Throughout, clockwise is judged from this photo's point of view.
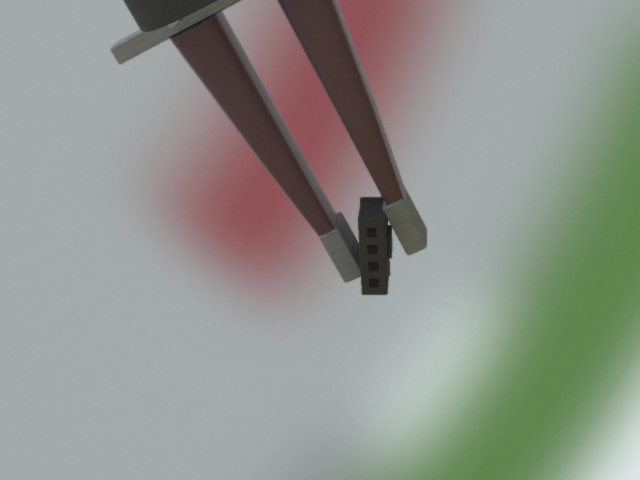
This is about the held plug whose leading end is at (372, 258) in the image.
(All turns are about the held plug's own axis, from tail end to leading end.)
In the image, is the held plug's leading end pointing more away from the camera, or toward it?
Toward
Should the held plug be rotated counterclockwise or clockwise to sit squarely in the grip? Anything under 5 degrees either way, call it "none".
Counterclockwise
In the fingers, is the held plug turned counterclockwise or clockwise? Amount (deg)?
24 degrees clockwise
